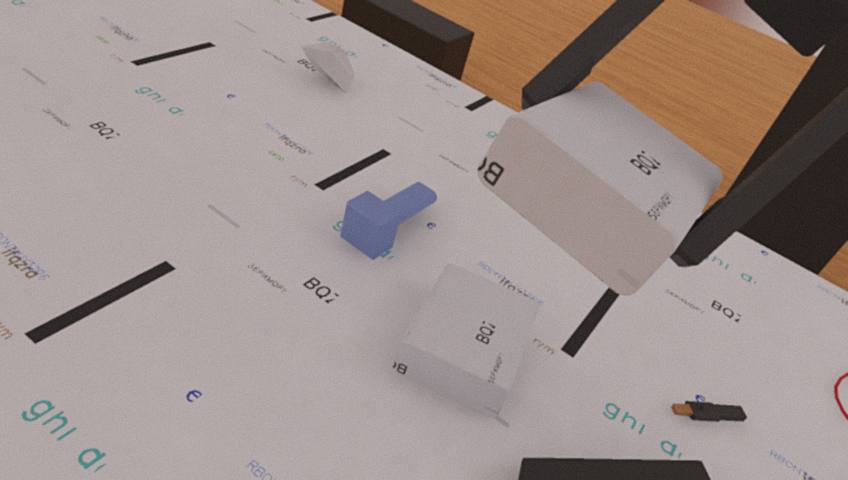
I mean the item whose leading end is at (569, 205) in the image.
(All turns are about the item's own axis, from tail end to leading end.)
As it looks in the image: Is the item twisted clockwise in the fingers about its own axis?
No

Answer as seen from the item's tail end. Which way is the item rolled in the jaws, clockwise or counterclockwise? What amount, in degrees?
8° clockwise

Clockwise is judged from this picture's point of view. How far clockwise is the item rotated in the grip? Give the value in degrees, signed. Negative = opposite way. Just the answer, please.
-8
